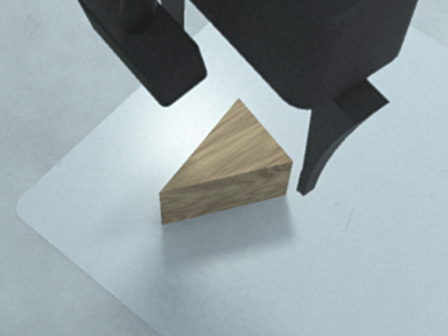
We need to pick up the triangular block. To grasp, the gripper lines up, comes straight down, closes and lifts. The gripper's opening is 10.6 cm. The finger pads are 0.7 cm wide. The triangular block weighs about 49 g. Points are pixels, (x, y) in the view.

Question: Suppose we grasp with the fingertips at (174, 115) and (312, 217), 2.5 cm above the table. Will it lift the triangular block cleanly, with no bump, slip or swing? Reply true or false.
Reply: true
